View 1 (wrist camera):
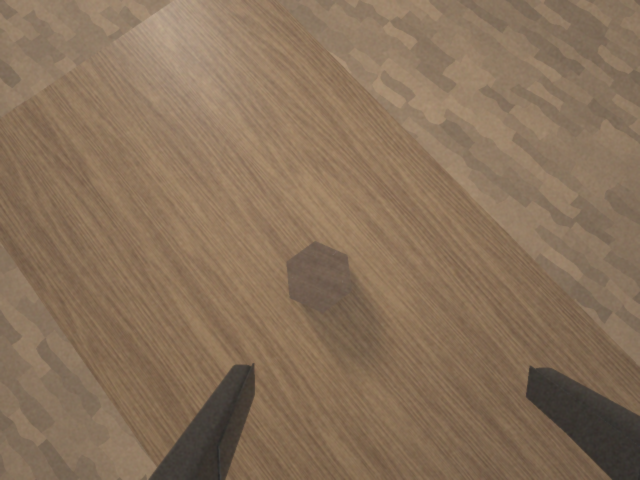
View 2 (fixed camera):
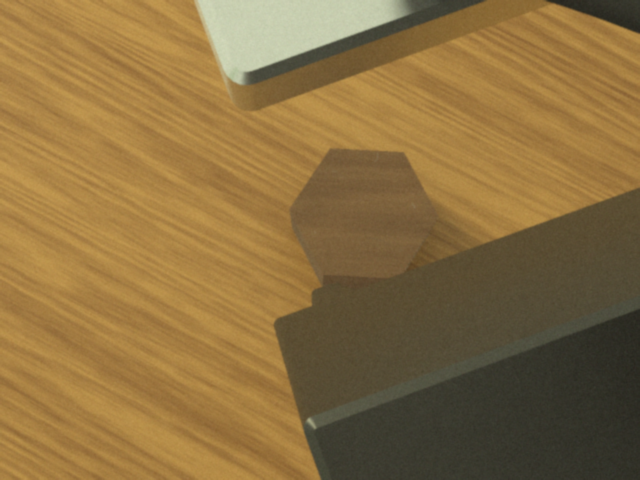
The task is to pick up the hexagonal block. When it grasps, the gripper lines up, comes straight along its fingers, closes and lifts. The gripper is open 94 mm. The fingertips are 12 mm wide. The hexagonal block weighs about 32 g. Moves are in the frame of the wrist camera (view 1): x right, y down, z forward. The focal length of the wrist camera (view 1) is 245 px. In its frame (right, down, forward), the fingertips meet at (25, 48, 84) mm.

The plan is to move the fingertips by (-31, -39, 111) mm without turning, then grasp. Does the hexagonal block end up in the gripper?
Yes

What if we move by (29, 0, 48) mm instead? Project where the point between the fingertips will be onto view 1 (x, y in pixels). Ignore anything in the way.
(418, 329)
